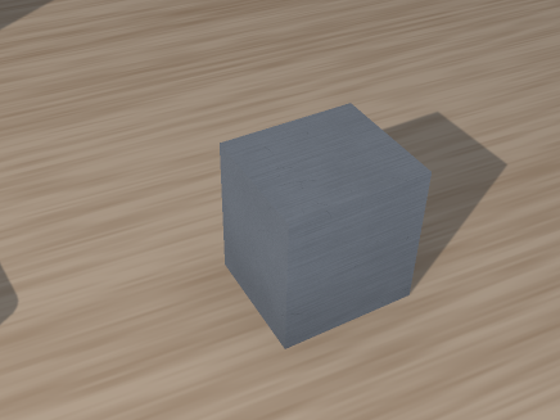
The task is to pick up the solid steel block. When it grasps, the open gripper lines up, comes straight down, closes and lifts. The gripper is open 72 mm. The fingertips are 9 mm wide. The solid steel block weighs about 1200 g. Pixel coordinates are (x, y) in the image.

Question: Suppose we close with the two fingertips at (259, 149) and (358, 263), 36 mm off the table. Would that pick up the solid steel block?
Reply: Yes.
